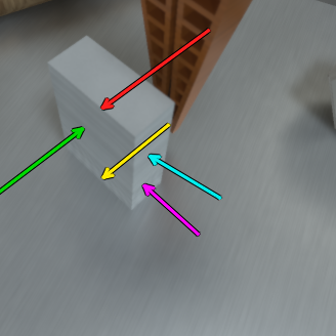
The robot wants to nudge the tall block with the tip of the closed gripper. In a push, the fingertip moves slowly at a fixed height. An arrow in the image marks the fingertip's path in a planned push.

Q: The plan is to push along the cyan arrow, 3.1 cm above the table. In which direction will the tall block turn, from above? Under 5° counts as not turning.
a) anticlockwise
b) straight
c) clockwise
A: b
